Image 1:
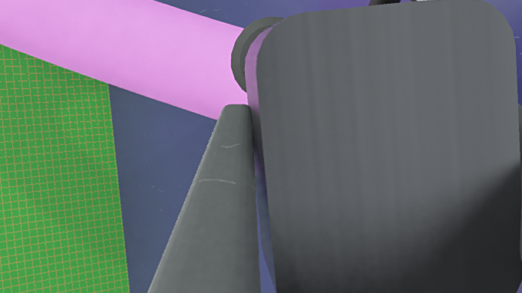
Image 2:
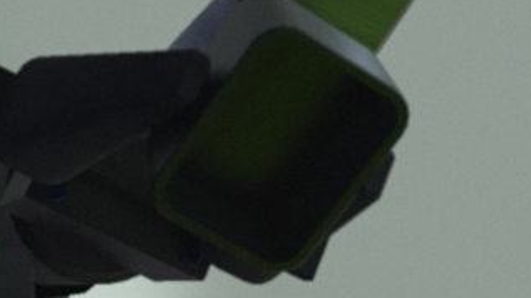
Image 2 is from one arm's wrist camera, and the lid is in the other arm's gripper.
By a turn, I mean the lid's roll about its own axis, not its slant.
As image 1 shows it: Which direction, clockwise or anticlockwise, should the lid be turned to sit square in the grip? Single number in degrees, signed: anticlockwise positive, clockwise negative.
-5
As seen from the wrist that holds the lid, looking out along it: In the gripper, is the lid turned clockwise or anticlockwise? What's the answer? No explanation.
anticlockwise
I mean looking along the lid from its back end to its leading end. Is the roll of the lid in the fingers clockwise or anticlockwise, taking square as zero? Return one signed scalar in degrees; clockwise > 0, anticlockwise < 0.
-5
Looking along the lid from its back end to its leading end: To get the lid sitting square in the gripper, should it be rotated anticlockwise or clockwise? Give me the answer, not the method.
clockwise
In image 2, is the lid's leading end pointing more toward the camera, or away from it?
toward
